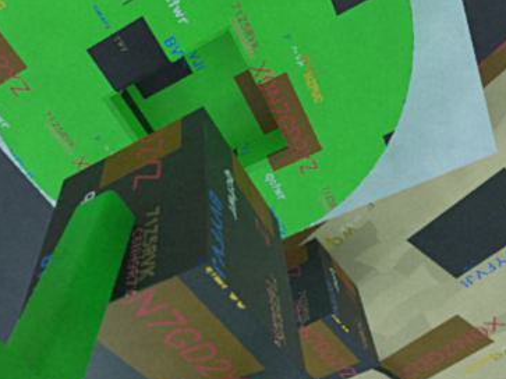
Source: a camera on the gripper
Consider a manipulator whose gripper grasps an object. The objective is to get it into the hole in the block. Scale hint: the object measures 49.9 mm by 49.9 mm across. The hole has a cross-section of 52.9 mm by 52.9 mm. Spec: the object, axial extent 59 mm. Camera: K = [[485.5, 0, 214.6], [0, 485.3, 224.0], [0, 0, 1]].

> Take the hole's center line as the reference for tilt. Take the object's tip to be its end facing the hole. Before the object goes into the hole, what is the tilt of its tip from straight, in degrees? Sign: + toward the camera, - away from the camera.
+5.5°

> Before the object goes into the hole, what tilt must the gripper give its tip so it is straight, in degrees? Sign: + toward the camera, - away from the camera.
-5.5°

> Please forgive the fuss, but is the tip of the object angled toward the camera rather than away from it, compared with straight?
Yes

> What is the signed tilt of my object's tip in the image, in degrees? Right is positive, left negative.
-4.0°

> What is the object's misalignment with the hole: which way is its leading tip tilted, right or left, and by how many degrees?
Left, 4.0 degrees

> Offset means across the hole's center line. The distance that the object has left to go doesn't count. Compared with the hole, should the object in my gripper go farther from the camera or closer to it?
It should go closer to the camera.

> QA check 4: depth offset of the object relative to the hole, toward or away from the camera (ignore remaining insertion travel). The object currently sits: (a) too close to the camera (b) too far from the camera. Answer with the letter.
b

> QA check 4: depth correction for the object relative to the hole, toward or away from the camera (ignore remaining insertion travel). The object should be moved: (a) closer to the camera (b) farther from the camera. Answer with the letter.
a

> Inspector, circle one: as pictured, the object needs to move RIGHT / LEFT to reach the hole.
Right

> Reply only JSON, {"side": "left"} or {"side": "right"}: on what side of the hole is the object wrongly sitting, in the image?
{"side": "left"}
